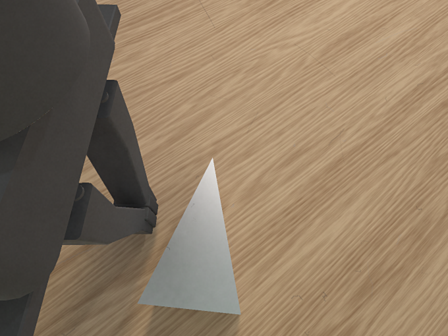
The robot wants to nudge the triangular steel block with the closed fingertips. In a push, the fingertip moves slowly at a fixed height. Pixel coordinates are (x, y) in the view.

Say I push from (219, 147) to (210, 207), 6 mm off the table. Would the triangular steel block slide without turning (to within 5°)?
Yes.
